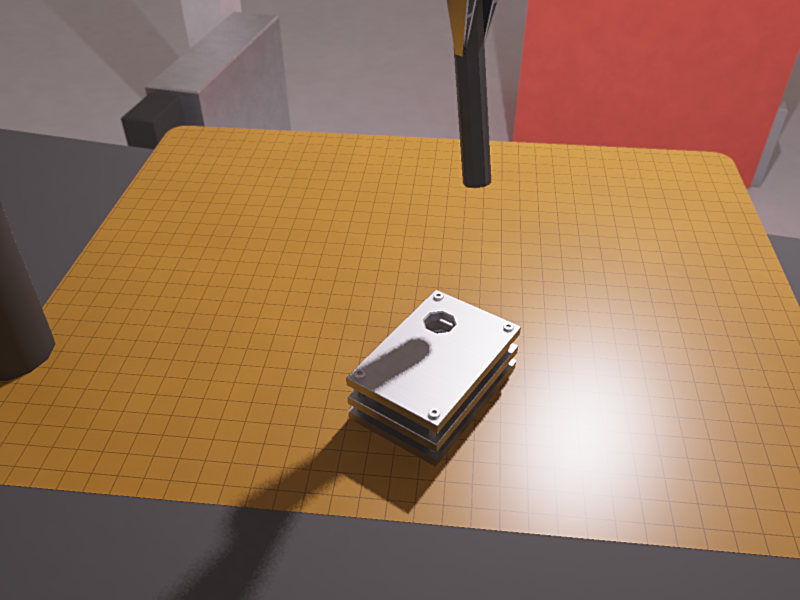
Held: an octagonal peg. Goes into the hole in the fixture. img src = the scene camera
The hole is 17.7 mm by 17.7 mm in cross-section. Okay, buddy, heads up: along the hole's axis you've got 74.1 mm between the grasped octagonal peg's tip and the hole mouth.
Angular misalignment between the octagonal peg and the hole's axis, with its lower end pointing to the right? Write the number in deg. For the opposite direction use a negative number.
+7
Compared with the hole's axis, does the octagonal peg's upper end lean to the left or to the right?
left
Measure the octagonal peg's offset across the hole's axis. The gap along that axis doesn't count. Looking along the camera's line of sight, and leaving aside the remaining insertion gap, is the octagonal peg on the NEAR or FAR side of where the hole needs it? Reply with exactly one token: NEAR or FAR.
FAR
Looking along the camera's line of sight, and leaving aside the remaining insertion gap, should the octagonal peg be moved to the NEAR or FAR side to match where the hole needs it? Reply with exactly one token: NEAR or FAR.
NEAR
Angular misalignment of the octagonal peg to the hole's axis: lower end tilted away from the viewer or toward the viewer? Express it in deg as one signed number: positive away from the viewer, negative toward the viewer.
-17
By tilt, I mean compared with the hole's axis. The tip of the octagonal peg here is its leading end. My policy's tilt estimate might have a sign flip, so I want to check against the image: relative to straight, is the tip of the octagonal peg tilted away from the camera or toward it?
The tip is tilted toward the camera.
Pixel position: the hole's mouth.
(439, 322)
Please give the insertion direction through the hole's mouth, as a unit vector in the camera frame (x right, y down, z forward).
[0.00, 0.76, 0.65]
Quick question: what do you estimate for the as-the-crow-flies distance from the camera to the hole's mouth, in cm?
44.7 cm
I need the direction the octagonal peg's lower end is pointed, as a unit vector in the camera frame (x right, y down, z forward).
[0.10, 0.91, 0.40]
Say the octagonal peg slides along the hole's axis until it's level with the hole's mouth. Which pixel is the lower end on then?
(469, 285)
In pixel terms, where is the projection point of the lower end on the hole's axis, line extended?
(444, 219)
